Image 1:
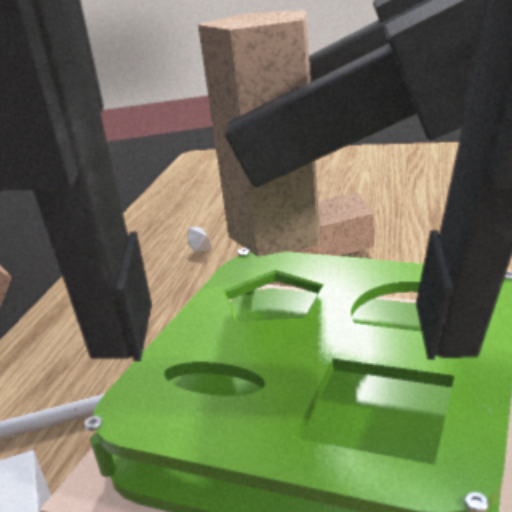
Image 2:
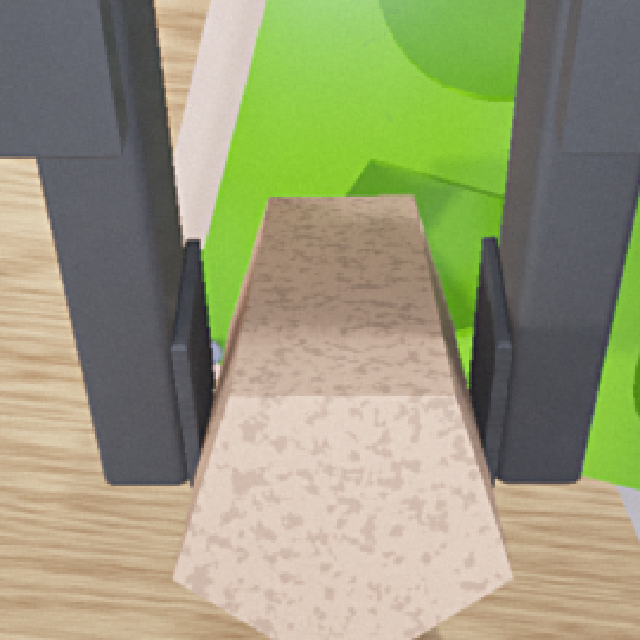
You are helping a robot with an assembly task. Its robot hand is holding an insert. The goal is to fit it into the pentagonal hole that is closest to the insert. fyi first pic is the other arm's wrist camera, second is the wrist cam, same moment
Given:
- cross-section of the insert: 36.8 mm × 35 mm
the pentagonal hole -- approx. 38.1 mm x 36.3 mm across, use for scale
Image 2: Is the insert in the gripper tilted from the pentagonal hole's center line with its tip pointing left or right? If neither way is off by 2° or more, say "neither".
neither

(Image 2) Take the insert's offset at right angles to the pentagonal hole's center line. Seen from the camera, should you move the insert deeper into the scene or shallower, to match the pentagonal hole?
Deeper

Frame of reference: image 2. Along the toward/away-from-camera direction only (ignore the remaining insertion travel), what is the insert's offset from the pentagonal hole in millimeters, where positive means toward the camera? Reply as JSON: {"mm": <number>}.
{"mm": 4.1}

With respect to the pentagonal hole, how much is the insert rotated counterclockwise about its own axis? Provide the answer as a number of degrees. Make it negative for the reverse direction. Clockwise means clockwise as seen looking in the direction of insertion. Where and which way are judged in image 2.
+16

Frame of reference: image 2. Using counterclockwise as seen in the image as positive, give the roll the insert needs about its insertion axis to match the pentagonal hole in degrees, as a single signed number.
-16
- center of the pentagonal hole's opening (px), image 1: [272, 295]
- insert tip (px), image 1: [277, 234]
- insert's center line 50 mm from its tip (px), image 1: [264, 102]
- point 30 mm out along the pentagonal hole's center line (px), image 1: [264, 224]
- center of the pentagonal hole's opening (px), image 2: [411, 268]
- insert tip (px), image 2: [341, 290]
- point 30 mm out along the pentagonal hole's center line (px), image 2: [421, 329]
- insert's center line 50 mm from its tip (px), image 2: [342, 422]
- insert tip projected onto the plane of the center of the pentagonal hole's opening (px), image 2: [341, 252]
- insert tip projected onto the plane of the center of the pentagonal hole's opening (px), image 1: [282, 279]

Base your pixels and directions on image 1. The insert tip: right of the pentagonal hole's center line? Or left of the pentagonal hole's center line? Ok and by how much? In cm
right, 0.46 cm
